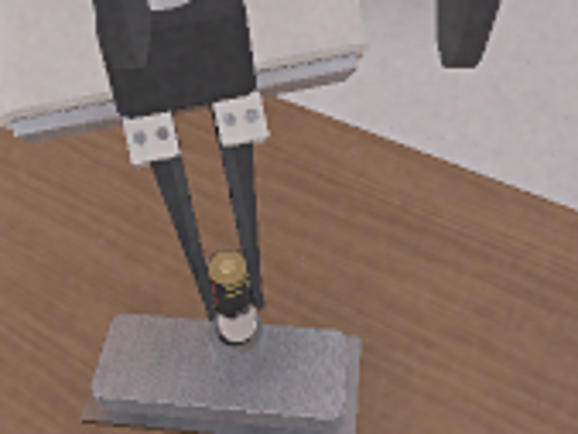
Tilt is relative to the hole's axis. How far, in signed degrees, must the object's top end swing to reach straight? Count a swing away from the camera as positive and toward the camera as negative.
+9.4°
